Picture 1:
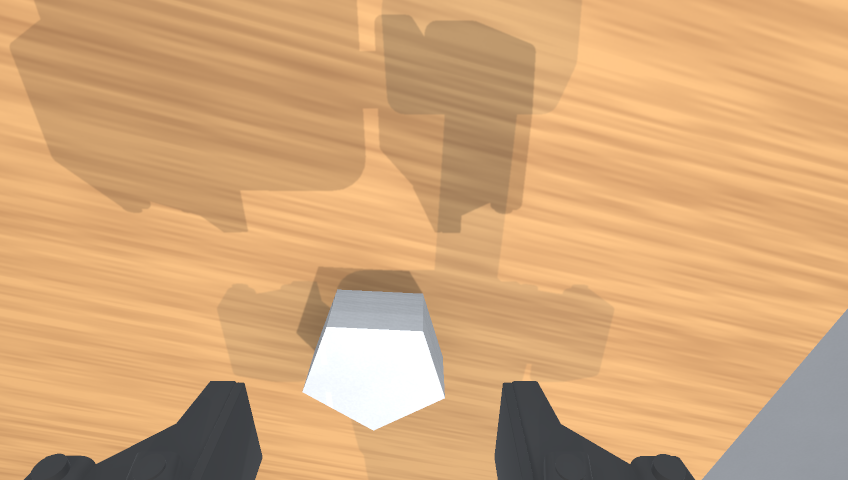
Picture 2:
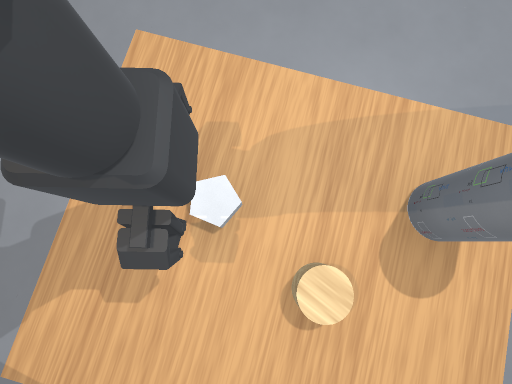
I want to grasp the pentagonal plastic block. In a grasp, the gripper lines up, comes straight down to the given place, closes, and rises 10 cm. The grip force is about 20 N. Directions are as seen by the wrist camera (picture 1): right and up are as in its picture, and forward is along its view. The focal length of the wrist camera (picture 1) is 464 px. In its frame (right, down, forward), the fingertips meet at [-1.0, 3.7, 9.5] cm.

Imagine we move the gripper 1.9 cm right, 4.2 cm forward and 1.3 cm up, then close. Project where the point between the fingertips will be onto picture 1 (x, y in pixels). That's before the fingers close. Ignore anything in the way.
[454, 319]

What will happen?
A finger hits the pentagonal plastic block on the way in.

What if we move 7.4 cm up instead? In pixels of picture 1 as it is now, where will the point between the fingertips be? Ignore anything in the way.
[376, 60]

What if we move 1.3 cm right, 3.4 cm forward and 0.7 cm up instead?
[434, 349]

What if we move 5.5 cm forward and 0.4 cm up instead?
[393, 343]

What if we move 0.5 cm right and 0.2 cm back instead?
[401, 424]

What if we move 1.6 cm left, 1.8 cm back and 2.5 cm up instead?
[270, 311]

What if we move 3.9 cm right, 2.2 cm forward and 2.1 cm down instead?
[538, 470]

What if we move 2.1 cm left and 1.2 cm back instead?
[250, 447]
